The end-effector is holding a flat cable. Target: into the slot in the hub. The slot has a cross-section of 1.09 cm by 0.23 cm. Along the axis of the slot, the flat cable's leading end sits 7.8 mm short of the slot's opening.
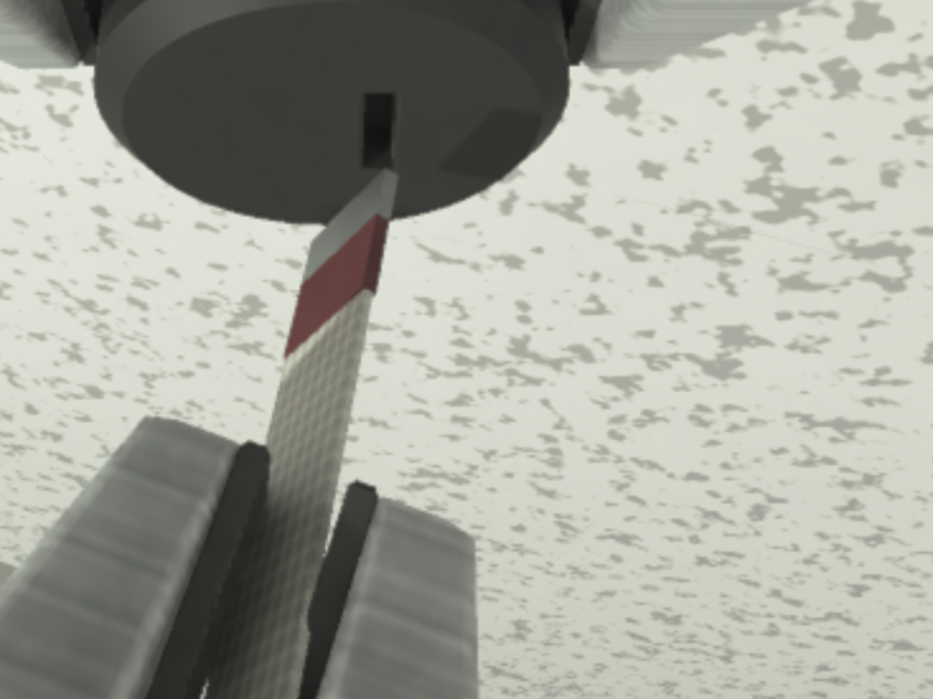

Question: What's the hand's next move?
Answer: Swing the flat cable's tail end 10 degrees right and 15 degrees away from the camera, pivoting on its tip. Roll it 31 degrees counterclockwise, as seen from its tail end. Move the flat cable 1.9 mm right and 3.3 mm away from the camera. Then push it straight in.
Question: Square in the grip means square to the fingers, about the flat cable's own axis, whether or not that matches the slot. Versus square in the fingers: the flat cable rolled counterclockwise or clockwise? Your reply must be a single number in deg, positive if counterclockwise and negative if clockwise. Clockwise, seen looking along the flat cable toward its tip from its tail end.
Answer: -23
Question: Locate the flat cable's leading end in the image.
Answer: (353, 208)
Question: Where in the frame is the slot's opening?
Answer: (379, 135)
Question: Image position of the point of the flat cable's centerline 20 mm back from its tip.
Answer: (297, 470)
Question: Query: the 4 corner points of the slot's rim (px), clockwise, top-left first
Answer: (364, 95), (398, 95), (392, 172), (362, 172)
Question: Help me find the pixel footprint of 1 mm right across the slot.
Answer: 13.5
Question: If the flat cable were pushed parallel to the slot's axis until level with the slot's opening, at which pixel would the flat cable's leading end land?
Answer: (352, 112)
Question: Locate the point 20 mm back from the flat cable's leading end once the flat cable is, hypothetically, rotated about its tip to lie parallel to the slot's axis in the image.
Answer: (357, 512)
